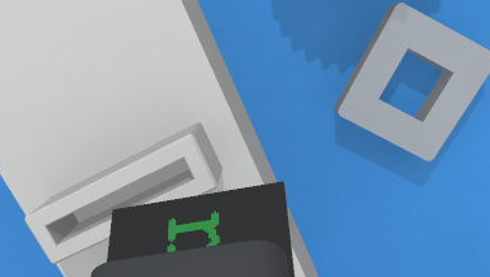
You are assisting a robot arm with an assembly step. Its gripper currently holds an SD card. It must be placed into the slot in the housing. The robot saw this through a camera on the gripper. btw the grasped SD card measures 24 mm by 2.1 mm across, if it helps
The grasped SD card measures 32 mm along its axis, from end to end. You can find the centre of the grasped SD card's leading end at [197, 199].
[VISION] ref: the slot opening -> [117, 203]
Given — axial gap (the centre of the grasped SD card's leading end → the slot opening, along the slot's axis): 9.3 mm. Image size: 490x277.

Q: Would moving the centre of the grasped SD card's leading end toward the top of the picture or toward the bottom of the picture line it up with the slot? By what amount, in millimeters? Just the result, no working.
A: 3.4 mm down
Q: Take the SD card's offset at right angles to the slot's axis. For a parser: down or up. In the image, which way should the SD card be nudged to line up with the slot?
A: down
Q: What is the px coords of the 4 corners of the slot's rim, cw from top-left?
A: [45, 226], [183, 158], [194, 179], [56, 245]
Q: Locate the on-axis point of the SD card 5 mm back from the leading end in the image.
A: [197, 227]
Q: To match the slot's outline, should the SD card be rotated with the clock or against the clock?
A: against
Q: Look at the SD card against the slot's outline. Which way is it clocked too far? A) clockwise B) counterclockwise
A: A
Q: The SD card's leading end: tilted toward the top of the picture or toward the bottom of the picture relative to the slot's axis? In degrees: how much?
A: 32 degrees up
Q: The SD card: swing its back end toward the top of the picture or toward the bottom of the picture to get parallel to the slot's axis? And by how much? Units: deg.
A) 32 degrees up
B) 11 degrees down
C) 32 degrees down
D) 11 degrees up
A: A
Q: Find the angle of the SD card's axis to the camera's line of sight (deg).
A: 46
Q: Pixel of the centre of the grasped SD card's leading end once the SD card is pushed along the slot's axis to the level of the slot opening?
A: [203, 184]
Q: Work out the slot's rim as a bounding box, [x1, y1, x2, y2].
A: [45, 158, 194, 245]
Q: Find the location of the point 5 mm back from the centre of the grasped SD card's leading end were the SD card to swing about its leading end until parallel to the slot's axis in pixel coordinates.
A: [193, 209]
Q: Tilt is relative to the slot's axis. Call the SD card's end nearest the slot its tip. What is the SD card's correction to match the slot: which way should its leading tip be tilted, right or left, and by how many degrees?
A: Right, 5 degrees
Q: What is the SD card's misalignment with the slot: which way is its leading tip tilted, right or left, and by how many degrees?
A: Left, 5 degrees
